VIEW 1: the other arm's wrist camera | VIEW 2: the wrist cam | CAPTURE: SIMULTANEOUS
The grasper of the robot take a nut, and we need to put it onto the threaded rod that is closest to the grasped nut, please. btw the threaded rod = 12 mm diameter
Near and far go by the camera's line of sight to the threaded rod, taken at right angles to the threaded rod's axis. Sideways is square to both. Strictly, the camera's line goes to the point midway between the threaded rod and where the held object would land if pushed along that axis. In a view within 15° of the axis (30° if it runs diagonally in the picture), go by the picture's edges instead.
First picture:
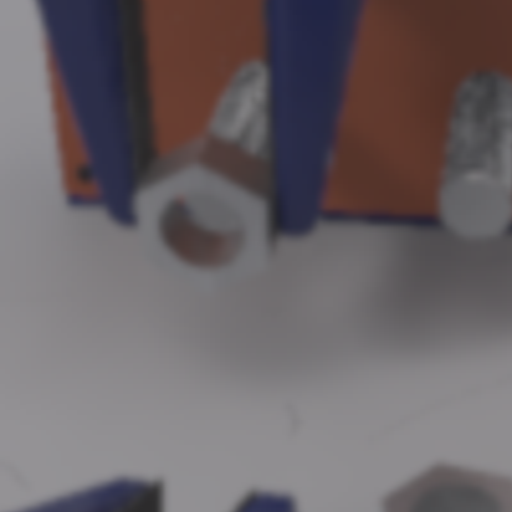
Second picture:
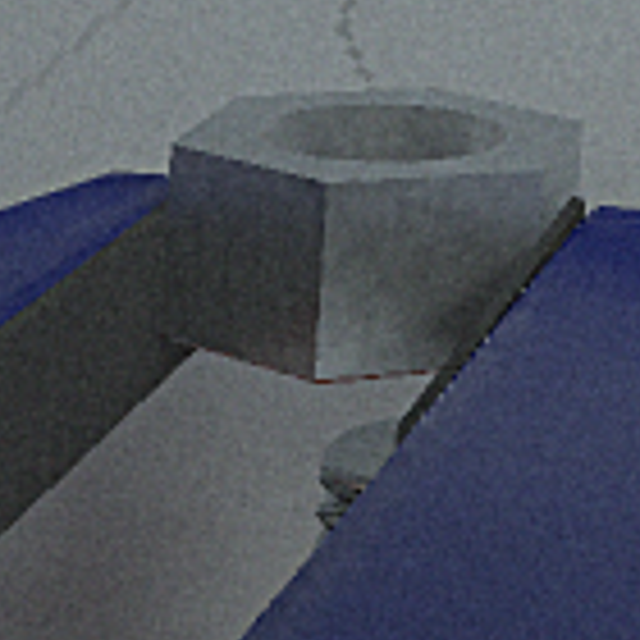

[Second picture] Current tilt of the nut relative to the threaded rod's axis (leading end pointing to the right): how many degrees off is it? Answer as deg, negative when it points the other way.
0

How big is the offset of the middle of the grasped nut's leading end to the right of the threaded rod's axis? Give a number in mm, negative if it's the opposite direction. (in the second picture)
-3.4

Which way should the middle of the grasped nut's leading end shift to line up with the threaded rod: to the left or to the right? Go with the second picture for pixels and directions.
Right

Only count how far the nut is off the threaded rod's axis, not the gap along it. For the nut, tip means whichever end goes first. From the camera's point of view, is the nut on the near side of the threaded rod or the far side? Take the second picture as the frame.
The near side.

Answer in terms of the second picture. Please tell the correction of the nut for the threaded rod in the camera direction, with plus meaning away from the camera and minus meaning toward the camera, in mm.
+4.3 mm
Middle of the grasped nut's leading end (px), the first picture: (217, 195)
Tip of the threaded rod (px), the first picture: (216, 194)
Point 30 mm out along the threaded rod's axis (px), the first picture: (169, 303)
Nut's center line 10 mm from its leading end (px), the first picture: (202, 230)
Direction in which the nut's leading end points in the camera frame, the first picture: [0.03, -0.51, 0.86]
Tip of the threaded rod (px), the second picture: (429, 448)
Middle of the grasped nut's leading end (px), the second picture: (372, 321)
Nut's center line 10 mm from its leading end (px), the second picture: (384, 135)
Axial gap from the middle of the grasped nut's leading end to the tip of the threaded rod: 8.4 mm
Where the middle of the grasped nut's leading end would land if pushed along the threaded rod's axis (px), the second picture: (362, 476)
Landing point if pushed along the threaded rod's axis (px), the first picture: (229, 168)
